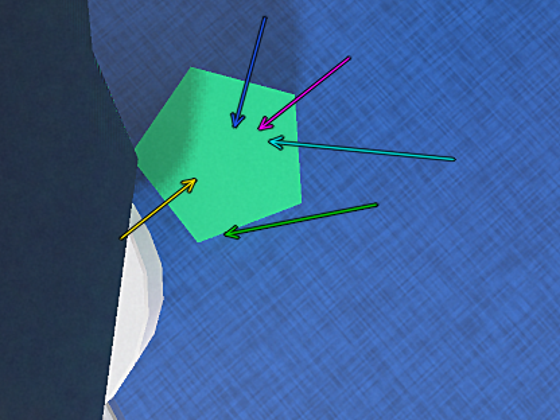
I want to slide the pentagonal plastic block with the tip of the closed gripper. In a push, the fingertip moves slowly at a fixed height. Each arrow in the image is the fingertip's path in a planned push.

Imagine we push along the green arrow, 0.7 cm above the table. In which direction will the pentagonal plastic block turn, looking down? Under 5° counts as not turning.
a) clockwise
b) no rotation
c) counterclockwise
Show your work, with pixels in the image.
The push goes from [376, 204] to [226, 234].
In the image, it goes mostly left.
The center of mass is at [222, 161]. Projected to the push's height, it's at [222, 167].
The push's line passes below the center of mass.
Pushing left, below the center of mass, turns it clockwise.
Answer: a
